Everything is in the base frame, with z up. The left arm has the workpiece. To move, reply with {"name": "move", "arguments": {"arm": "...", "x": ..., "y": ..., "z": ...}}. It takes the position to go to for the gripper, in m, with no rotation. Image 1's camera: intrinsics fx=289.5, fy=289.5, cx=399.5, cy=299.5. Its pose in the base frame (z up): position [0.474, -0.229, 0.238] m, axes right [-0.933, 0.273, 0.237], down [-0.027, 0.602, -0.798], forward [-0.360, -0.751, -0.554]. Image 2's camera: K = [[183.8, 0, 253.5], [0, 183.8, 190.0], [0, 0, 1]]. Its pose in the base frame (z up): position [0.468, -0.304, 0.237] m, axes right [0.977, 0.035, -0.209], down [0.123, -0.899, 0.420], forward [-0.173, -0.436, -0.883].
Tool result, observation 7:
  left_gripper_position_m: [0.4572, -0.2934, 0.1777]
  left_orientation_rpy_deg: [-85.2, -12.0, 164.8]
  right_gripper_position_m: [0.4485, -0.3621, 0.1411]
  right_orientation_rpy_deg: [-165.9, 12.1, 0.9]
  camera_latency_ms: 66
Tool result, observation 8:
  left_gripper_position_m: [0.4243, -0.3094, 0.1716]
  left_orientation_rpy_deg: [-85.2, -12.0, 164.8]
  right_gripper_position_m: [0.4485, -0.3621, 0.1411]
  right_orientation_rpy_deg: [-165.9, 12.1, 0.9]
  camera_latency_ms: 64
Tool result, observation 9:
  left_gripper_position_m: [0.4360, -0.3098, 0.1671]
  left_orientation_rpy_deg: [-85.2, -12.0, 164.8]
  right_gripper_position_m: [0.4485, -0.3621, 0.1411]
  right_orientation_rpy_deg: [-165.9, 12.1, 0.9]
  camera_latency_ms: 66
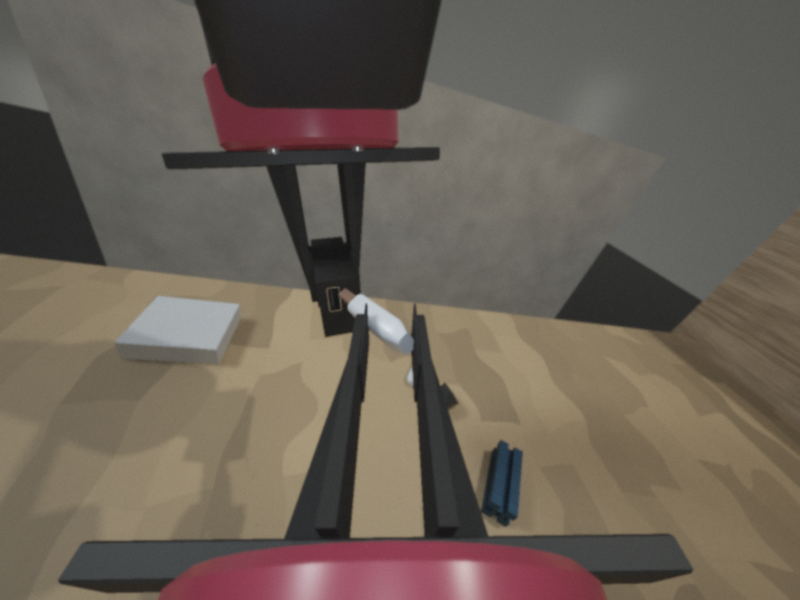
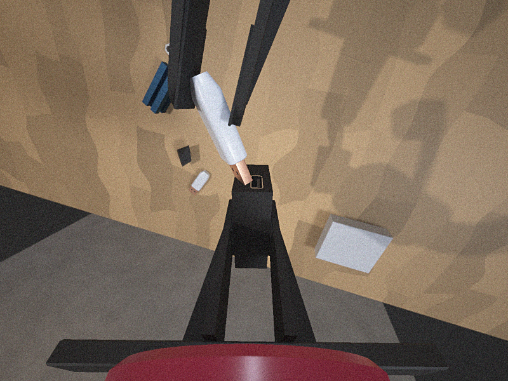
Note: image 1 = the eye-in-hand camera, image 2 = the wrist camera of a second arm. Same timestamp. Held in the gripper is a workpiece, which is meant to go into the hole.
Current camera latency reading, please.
66 ms

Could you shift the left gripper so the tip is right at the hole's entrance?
{"name": "move", "arguments": {"arm": "left", "x": 0.4423, "y": -0.3111, "z": 0.1659}}

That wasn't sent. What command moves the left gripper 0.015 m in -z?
{"name": "move", "arguments": {"arm": "left", "x": 0.4360, "y": -0.3098, "z": 0.1521}}

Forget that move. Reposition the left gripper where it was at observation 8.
{"name": "move", "arguments": {"arm": "left", "x": 0.4243, "y": -0.3094, "z": 0.1716}}
